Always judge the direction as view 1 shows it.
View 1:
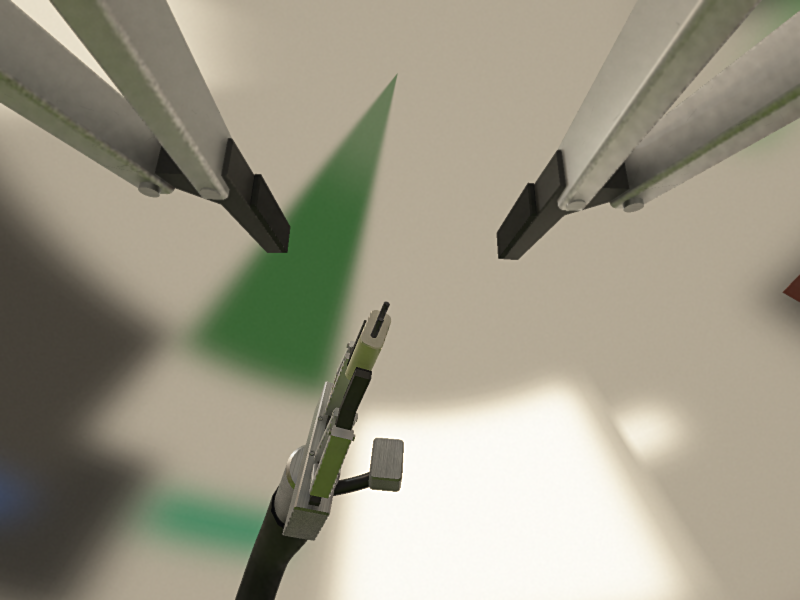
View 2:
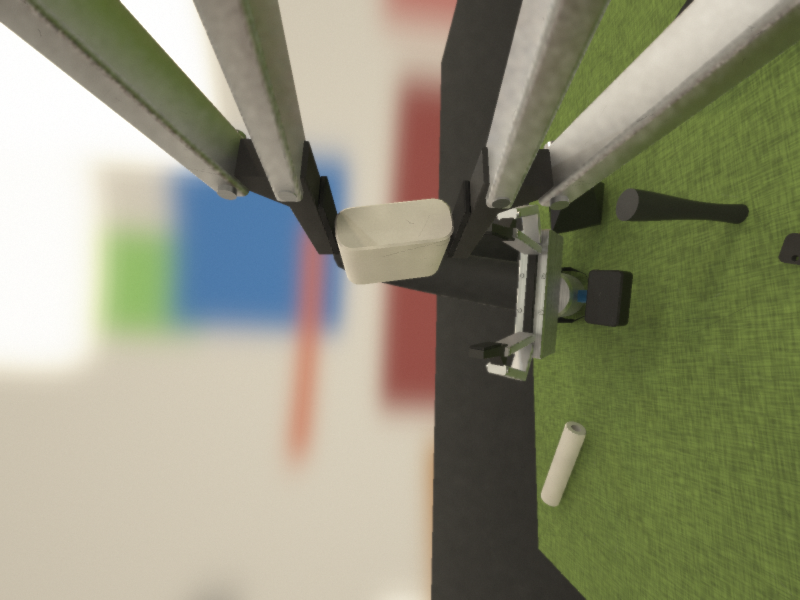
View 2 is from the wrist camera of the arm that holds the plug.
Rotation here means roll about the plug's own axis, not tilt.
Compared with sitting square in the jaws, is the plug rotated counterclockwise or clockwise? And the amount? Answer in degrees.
clockwise, 9.5°

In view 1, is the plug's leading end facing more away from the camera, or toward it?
toward

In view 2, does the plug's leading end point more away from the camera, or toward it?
away
